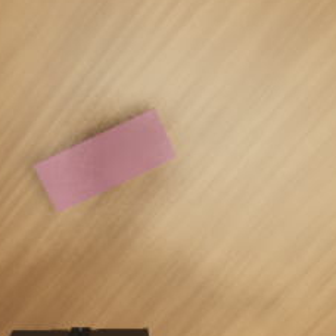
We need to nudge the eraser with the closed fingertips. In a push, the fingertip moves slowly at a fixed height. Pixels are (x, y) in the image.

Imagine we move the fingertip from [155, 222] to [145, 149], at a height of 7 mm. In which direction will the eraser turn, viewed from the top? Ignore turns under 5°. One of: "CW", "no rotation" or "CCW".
CCW
